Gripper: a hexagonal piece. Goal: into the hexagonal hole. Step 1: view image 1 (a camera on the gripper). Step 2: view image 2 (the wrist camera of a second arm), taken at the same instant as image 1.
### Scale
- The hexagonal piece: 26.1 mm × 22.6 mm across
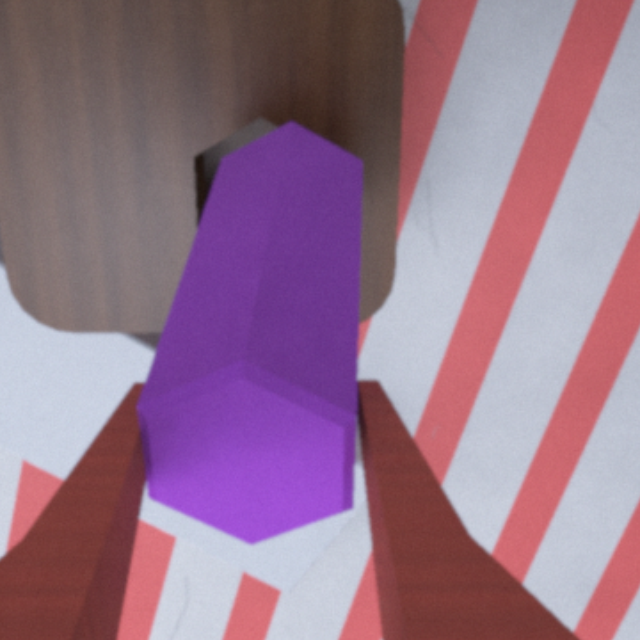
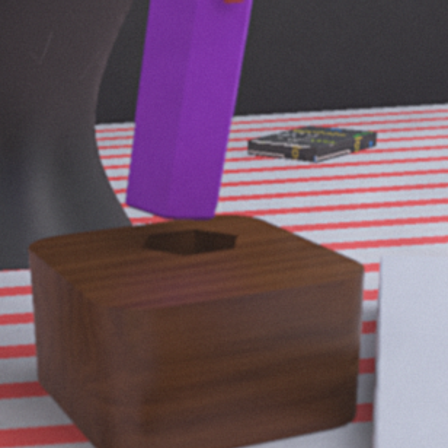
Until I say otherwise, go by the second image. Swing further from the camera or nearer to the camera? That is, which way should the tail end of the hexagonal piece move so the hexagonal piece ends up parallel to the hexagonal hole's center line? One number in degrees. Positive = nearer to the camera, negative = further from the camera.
-2

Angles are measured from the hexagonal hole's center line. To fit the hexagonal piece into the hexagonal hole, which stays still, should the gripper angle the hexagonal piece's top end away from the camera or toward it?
Angle the top end 2 degrees away from the camera.

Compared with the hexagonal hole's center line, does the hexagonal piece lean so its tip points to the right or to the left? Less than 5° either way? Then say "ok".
left

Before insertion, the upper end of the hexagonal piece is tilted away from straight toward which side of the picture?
Right

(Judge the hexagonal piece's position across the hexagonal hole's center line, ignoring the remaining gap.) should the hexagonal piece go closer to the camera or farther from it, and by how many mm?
closer to the camera, 3.7 mm

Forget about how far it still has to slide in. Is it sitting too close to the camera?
No

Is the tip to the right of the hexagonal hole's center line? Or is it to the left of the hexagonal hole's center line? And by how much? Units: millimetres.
left, 4.7 mm

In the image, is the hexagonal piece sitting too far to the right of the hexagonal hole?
No

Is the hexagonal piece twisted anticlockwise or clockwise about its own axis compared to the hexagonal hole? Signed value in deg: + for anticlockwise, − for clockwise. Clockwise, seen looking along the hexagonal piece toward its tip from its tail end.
0
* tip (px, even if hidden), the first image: [293, 192]
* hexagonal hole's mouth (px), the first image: [262, 193]
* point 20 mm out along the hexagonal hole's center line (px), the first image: [259, 235]
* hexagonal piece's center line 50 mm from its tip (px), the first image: [260, 383]
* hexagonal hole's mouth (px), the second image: [190, 241]
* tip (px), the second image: [171, 208]
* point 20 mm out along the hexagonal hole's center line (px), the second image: [189, 162]
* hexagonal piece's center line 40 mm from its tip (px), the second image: [195, 44]
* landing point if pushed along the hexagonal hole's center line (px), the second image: [171, 238]
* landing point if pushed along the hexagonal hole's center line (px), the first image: [292, 177]

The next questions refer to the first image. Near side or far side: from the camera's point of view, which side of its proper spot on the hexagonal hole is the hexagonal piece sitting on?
Near side

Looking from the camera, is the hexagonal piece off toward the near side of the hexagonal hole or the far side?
Near side
